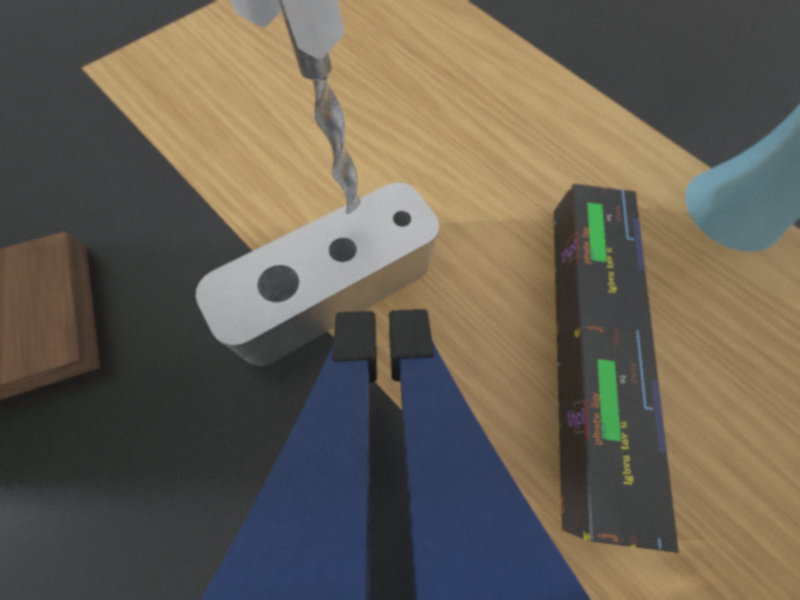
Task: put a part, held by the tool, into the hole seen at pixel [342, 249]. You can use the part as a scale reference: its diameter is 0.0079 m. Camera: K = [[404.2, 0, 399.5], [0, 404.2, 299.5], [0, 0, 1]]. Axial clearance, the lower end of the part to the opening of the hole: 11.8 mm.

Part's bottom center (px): (353, 206)
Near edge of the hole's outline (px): (344, 262)
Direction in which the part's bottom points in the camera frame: [0.09, 0.49, 0.86]
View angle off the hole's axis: 29.1°
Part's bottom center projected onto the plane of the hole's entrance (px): (355, 224)
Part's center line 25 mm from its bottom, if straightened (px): (347, 156)

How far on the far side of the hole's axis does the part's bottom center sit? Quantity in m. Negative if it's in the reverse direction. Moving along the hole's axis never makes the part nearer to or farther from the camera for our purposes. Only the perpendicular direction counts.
0.0099

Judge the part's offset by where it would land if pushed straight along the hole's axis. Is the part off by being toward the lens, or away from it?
Away from the lens, 9.9 mm.

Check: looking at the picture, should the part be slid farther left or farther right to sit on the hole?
Farther left

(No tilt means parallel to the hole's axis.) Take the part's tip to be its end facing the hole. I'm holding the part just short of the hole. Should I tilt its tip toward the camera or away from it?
Away from the camera.

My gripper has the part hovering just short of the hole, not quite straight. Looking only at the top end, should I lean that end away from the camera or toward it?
Toward the camera.
